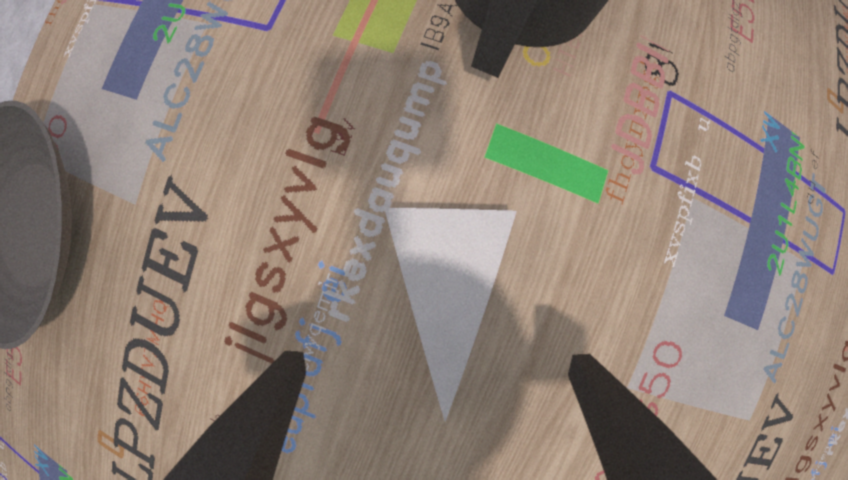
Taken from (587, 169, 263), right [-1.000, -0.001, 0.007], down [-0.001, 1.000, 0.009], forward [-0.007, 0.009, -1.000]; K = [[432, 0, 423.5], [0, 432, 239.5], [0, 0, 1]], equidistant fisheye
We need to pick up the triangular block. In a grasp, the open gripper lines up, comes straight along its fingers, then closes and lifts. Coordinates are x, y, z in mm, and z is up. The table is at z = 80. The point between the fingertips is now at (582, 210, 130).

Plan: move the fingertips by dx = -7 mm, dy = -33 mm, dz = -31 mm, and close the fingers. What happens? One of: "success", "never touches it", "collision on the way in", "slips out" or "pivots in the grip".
never touches it
